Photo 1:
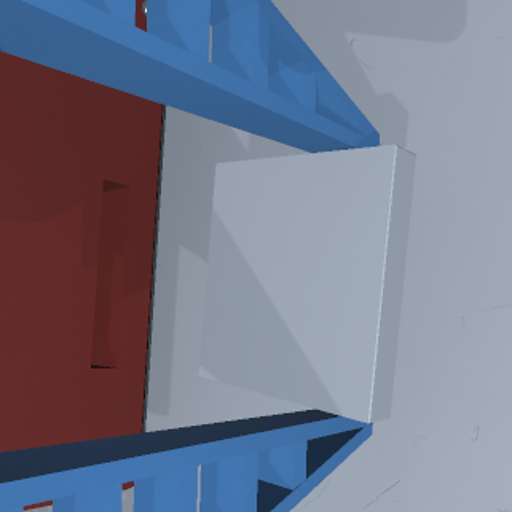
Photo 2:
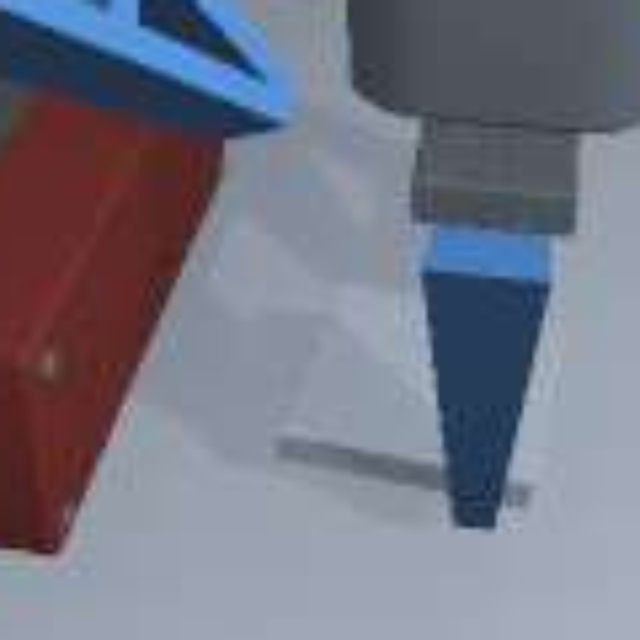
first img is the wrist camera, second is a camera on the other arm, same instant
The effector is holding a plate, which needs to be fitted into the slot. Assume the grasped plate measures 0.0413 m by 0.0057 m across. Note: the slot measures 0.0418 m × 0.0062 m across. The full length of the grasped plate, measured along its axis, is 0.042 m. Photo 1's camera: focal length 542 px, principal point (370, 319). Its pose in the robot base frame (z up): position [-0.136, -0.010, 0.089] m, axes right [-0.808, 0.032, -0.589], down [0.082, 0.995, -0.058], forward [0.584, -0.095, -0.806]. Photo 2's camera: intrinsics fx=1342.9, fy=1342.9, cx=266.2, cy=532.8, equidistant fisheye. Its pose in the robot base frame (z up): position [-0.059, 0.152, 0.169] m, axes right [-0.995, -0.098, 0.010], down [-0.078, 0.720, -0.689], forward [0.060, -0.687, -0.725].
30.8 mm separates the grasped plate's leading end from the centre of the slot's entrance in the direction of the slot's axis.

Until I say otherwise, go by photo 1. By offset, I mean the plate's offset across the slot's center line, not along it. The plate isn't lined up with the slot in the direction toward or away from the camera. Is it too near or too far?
Too far
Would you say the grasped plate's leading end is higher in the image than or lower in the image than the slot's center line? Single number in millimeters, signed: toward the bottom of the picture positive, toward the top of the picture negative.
0.5
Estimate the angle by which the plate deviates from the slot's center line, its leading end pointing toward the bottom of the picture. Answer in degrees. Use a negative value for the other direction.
-5
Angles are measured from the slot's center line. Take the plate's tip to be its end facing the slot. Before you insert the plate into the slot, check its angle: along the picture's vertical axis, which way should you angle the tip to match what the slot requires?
Down
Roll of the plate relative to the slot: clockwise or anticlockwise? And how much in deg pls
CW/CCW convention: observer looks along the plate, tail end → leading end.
anticlockwise, 2 degrees
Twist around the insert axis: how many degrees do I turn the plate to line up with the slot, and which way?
2°, clockwise
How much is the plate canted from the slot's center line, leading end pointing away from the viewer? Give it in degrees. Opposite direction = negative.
1
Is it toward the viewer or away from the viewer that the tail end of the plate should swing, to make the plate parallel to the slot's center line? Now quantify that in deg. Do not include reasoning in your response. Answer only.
away, 1 degree
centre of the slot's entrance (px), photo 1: (110, 275)
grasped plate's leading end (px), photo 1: (218, 272)
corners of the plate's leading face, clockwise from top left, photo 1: (215, 163), (238, 170), (221, 374), (197, 376)
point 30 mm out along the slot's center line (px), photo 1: (193, 270)
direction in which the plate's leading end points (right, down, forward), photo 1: [-0.79, -0.11, 0.60]
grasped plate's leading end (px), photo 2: (310, 366)
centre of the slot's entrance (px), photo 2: (137, 321)
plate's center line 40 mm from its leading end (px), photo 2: (536, 410)
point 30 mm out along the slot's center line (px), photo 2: (305, 342)
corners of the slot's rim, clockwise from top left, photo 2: (167, 241), (168, 268), (105, 411), (102, 382)
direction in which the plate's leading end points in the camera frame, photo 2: [-0.96, -0.21, 0.19]
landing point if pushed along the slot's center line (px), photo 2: (139, 343)
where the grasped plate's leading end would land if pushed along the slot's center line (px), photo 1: (133, 276)
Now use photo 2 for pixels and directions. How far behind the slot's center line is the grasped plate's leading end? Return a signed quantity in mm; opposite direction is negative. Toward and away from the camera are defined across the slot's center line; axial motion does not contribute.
3.7
